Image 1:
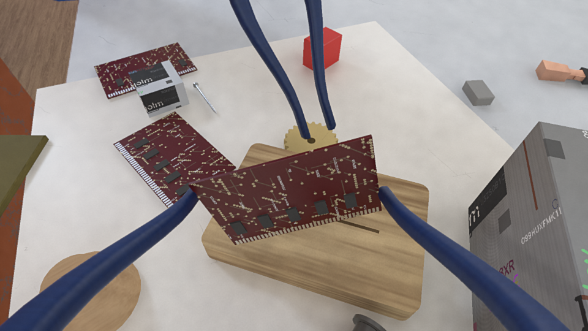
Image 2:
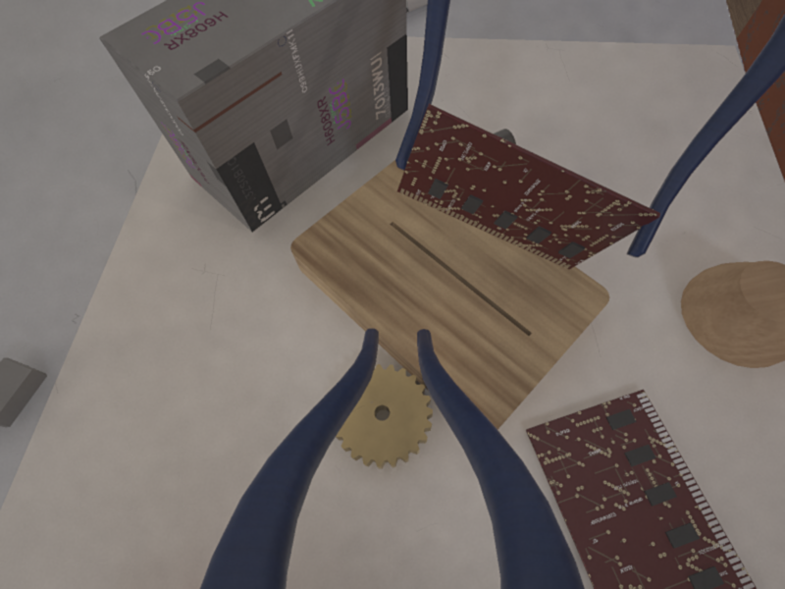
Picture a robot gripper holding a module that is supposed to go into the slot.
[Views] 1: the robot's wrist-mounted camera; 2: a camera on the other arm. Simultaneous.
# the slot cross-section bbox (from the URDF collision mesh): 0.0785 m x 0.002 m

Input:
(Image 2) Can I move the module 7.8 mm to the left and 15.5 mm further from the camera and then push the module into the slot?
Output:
No. That move goes the wrong way. Swing the module's top 15° to the left and 8° further from the camera, pivoting on its leading end. Twist it 24° clockwise, as seen from its top. Move the module 7.8 mm to the left and 15.5 mm nearer to the camera. Then guide it straight in.

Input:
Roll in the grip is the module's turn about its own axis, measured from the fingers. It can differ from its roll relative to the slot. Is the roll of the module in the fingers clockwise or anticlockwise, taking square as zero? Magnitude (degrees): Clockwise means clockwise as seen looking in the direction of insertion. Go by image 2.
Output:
Anticlockwise, 6°

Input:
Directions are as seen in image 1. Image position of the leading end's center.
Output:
(306, 227)

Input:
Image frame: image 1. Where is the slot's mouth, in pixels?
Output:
(311, 212)

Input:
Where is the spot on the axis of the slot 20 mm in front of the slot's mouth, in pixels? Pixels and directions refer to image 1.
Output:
(313, 193)

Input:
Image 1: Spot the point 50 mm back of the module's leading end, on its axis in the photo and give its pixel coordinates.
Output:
(277, 162)

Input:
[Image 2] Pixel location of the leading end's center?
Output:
(484, 229)

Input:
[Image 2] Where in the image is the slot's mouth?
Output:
(456, 275)

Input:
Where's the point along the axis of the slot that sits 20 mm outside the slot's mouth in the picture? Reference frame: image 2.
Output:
(460, 249)

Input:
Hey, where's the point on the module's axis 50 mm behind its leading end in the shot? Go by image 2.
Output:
(545, 163)

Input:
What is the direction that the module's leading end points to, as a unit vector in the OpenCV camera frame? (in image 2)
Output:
[-0.19, 0.24, 0.95]

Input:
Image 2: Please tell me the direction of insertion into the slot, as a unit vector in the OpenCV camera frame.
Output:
[0.03, 0.43, 0.90]

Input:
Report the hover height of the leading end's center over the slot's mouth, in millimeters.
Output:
13.9 mm

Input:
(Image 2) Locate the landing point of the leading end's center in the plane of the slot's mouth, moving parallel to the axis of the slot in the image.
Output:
(480, 248)

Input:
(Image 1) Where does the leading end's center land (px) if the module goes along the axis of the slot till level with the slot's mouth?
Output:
(305, 239)

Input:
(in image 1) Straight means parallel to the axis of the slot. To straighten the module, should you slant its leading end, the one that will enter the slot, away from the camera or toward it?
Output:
away

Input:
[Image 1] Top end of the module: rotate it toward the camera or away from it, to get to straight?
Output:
Toward

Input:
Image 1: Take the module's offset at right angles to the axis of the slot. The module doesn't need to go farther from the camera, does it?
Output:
Yes, it does.

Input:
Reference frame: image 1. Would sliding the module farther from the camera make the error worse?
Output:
No
